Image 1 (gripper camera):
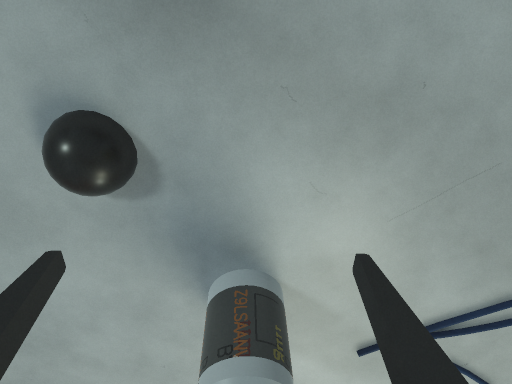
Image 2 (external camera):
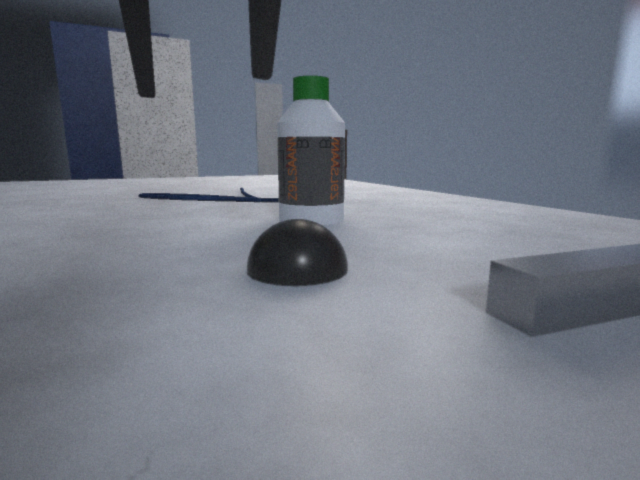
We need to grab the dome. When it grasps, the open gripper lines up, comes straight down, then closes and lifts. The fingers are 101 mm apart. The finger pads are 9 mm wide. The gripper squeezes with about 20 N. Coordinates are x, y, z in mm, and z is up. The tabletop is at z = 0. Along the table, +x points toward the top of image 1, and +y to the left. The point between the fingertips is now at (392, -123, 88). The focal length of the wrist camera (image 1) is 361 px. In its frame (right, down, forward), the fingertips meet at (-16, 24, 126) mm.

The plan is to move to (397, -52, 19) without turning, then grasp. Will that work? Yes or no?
No
